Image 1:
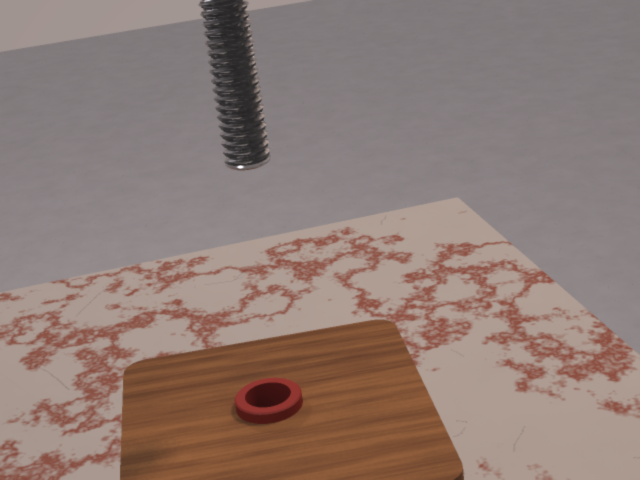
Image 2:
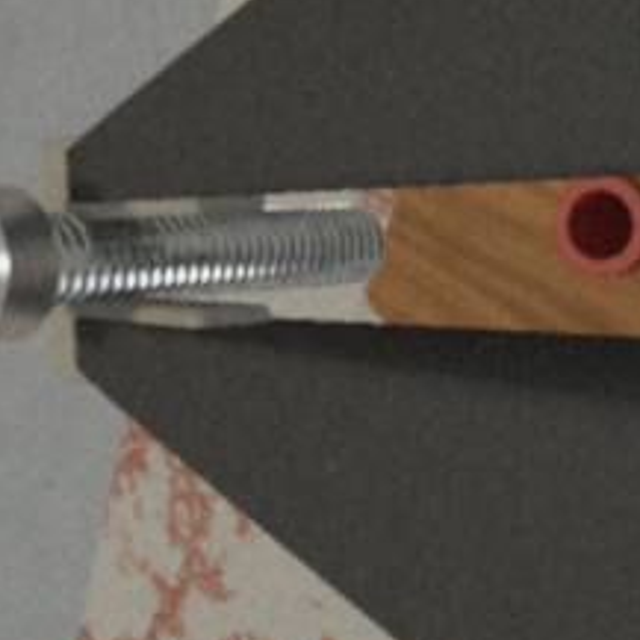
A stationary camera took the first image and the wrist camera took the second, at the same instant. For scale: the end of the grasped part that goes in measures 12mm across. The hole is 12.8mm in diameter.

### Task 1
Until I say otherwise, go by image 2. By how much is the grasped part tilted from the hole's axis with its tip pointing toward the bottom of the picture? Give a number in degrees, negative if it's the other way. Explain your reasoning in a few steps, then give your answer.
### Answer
Tip at (354, 244)
50 mm back along its center line: (122, 257)
If it were straight, that would be at (117, 265)
The difference has a component of 7.6 px toward the top of the picture
At about 7.95 px/mm, that's 7.6 / 7.95 = 1.0 mm
Its rear end leans asin(1.0 / 50) = 1° that way, so its tip points toward the bottom of the picture
Answer: 1
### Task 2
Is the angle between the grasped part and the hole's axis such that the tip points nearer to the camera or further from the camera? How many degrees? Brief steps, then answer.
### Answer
If it were straight, the grasped part would be seen about 36° from end-on
It's seen about 35° from end-on
Its rear end leans 36 - 35 = 1° nearer to the camera, so its tip points further from the camera
Answer: 1 degree further
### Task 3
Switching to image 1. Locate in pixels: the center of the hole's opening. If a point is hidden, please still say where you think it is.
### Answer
(267, 394)
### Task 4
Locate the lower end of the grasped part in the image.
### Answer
(248, 162)
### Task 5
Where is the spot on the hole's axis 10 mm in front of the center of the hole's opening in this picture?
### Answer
(263, 363)
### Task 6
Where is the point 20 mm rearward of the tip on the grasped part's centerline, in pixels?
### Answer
(236, 85)
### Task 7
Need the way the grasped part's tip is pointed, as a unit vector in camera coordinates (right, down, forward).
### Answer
[0.11, 0.90, 0.42]
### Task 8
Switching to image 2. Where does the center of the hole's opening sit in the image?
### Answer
(599, 225)
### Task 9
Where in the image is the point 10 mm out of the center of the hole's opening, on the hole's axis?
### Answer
(571, 227)
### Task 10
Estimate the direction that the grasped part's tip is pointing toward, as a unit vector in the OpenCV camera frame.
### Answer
[0.70, -0.04, 0.72]
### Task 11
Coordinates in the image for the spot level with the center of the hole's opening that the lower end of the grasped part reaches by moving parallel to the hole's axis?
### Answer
(576, 225)
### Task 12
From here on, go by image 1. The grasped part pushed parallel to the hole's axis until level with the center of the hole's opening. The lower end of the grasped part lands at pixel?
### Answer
(281, 388)
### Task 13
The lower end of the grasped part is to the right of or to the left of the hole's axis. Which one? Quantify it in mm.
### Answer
4.0 mm right
